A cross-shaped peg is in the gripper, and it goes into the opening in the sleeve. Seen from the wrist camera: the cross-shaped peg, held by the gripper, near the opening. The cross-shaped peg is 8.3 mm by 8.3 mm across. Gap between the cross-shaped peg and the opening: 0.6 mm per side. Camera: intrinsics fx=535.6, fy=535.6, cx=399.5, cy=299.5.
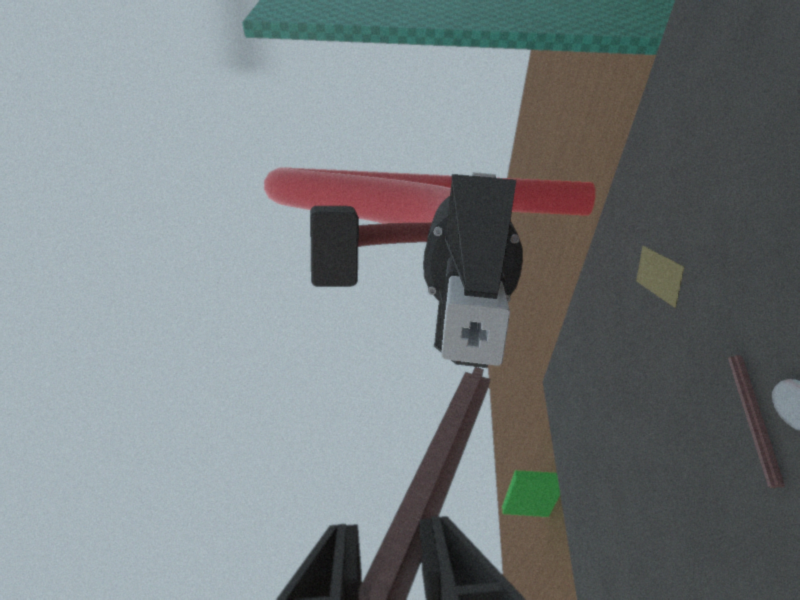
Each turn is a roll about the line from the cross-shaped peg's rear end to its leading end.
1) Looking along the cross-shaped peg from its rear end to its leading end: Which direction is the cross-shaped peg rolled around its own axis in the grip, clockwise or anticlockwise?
Clockwise
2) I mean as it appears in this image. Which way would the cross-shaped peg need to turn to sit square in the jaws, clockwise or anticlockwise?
Anticlockwise
